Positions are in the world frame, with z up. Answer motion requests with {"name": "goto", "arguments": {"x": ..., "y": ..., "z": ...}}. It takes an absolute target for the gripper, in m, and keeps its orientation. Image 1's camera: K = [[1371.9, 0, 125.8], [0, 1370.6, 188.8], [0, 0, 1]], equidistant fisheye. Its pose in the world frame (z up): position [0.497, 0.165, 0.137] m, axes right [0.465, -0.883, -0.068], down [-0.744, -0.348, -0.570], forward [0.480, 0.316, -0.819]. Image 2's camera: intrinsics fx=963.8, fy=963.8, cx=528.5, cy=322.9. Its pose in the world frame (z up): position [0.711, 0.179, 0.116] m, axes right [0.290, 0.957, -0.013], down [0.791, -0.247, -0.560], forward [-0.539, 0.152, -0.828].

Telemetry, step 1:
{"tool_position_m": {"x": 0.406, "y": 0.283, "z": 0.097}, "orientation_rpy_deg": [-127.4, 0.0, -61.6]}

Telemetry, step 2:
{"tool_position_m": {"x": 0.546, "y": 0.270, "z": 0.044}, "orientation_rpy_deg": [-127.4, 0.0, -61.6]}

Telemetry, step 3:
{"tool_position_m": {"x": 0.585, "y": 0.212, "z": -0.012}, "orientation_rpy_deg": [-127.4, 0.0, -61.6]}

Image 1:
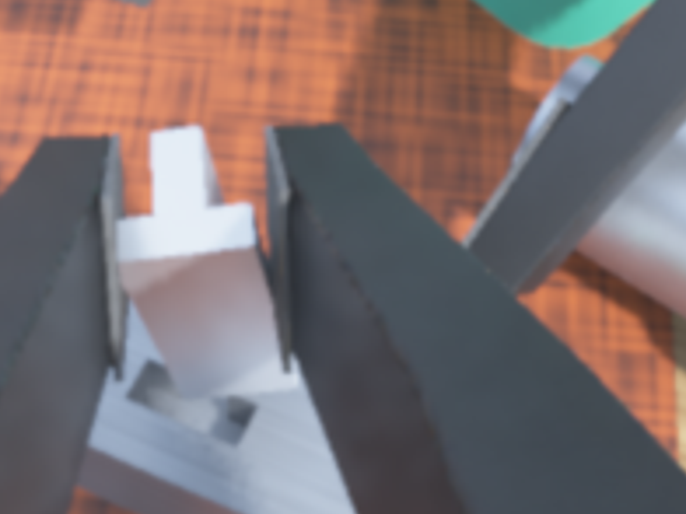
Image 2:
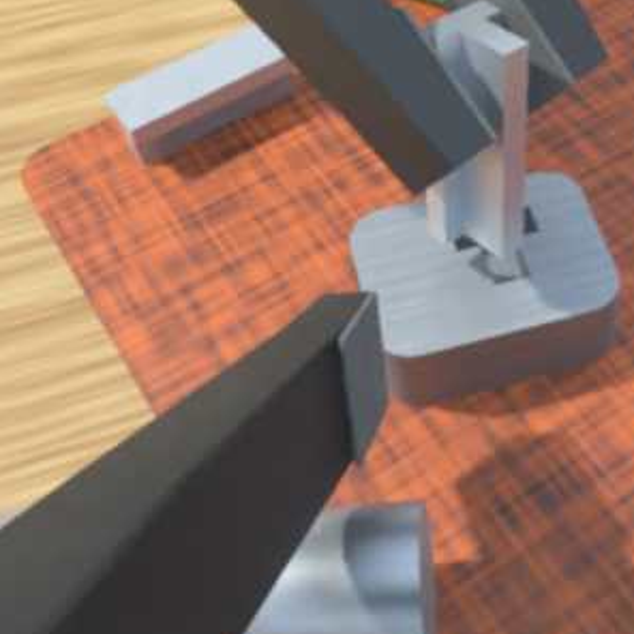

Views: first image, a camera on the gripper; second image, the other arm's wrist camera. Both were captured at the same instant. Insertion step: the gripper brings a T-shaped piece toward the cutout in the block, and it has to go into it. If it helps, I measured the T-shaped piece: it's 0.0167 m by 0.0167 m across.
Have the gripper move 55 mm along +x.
{"name": "goto", "arguments": {"x": 0.640, "y": 0.212, "z": -0.012}}

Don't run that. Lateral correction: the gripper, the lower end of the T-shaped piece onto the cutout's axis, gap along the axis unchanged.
{"name": "goto", "arguments": {"x": 0.583, "y": 0.216, "z": -0.012}}
